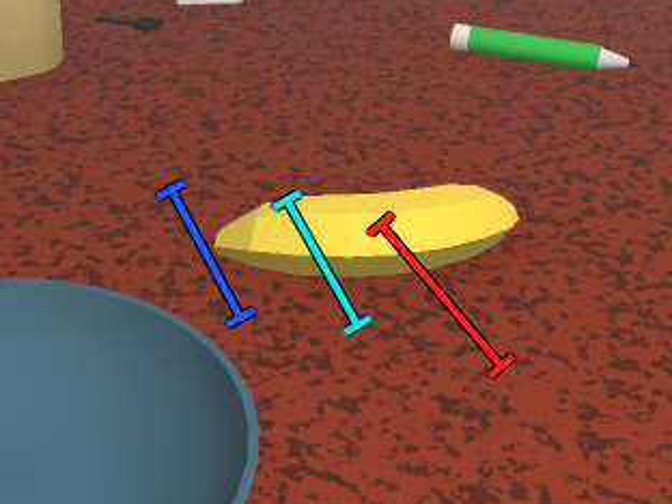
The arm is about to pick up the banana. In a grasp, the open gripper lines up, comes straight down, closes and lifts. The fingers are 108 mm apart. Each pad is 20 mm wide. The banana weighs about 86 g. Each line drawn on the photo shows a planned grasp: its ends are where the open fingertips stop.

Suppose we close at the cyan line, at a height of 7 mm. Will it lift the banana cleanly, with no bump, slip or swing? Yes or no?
Yes
